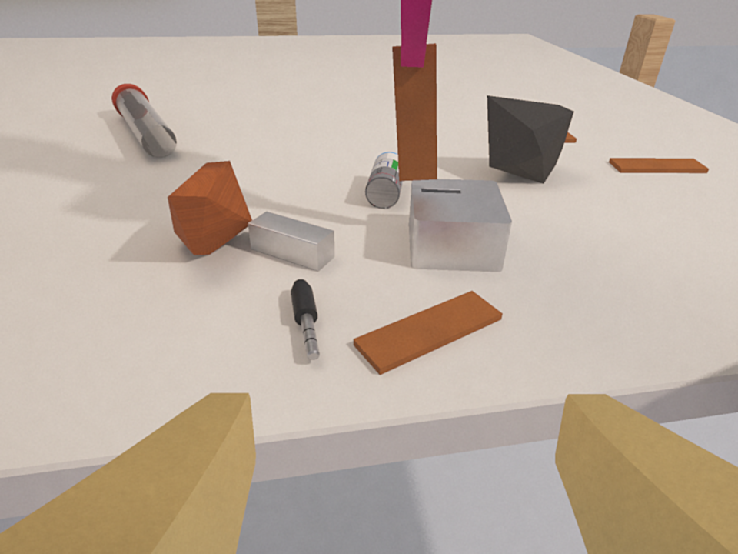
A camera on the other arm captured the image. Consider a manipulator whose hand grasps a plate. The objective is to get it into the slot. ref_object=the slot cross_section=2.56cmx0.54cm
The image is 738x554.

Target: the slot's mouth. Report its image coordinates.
(440, 190)
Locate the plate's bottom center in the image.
(418, 179)
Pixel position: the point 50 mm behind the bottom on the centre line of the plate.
(415, 99)
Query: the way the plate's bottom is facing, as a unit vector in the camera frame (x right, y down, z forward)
[0.08, 0.83, 0.55]
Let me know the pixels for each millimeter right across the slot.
1.5
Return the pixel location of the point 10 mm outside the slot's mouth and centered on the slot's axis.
(442, 176)
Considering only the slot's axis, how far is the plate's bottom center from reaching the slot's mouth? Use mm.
7 mm
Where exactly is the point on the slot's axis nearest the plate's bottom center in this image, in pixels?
(442, 180)
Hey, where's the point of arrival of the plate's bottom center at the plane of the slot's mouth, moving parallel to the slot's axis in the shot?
(417, 189)
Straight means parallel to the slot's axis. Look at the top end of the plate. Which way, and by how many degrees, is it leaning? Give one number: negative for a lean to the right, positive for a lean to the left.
+6°
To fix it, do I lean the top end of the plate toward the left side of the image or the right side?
Right side
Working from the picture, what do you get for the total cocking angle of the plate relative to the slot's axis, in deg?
6 deg
